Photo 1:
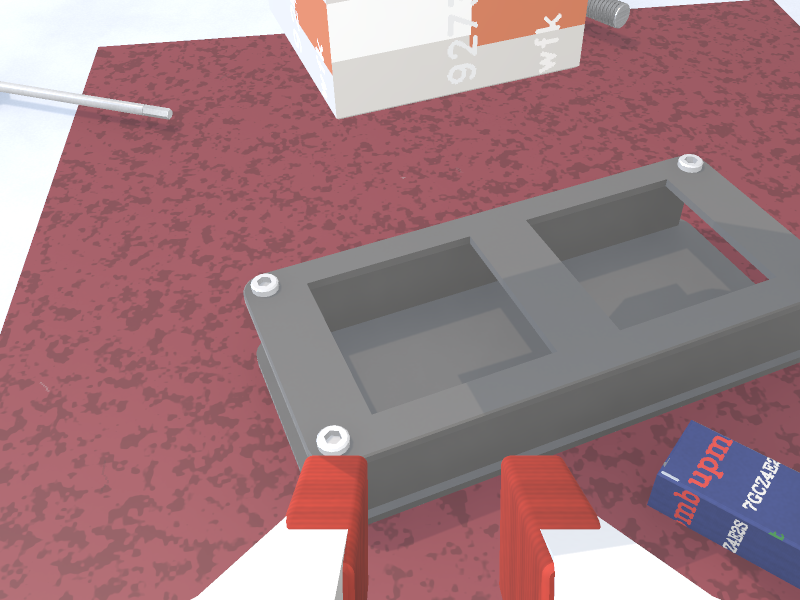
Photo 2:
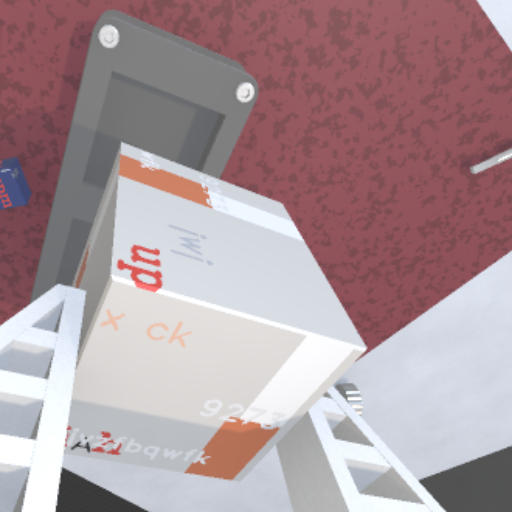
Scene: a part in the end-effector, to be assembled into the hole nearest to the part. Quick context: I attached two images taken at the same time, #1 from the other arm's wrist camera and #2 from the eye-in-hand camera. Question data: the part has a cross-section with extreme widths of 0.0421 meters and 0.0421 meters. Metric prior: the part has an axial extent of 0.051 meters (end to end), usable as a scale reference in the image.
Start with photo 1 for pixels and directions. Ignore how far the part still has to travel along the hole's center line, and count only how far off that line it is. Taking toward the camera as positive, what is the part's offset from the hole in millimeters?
-3.4 mm

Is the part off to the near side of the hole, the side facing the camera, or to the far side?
far

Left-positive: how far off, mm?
1.7 mm

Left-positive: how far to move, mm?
-1.7 mm

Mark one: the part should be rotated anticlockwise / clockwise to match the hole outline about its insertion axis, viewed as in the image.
anticlockwise

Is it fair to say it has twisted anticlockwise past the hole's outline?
No
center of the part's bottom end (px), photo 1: [414, 37]
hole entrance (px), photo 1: [426, 315]
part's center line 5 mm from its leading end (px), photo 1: [414, 10]
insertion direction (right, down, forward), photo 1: [0.03, 0.72, 0.69]
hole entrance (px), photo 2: [151, 150]
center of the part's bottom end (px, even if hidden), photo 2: [171, 244]
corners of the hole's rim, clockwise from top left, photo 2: [112, 70], [226, 115], [182, 215], [81, 183]
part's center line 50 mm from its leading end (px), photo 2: [191, 400]
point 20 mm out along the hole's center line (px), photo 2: [152, 171]
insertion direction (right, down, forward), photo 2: [-0.06, -0.61, 0.79]
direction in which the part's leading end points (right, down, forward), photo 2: [-0.06, -0.61, 0.79]
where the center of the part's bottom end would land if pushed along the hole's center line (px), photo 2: [160, 153]
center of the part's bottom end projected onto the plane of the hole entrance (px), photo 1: [418, 305]

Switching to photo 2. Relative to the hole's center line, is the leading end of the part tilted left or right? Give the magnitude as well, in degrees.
0.0°
